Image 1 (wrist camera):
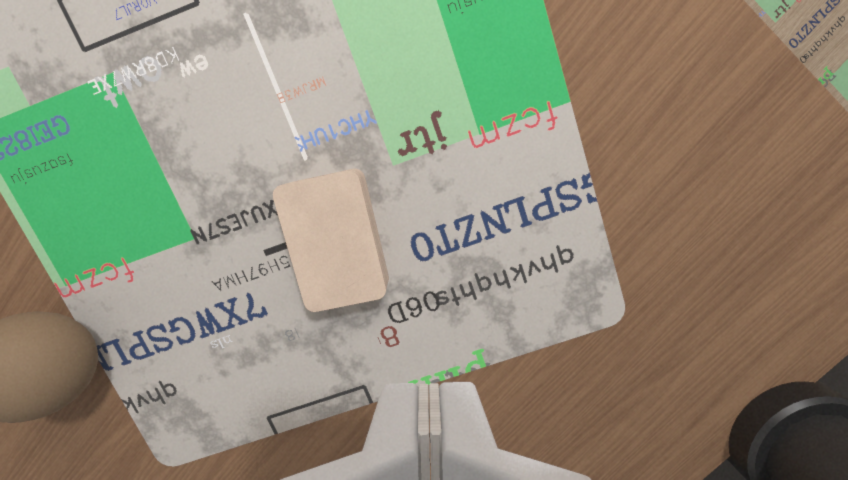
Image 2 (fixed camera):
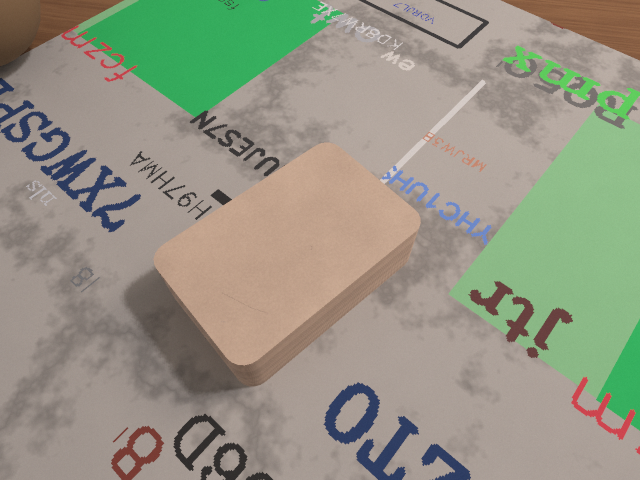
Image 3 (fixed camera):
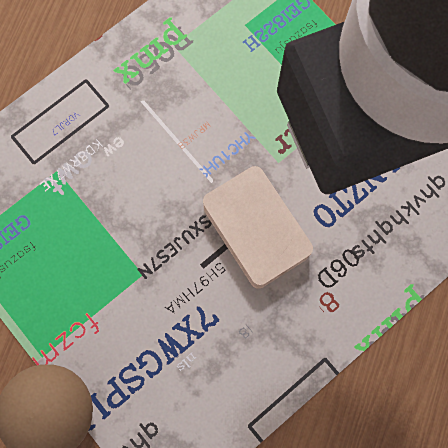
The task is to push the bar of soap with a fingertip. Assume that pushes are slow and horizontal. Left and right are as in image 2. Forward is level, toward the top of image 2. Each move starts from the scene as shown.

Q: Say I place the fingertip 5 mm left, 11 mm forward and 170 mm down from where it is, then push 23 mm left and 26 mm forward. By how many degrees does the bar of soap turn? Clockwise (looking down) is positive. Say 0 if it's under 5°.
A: 27

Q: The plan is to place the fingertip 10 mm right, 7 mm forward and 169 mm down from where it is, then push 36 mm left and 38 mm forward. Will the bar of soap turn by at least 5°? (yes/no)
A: yes

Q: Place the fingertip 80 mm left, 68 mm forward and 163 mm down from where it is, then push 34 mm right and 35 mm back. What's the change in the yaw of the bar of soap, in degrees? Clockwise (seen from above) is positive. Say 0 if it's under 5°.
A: -34
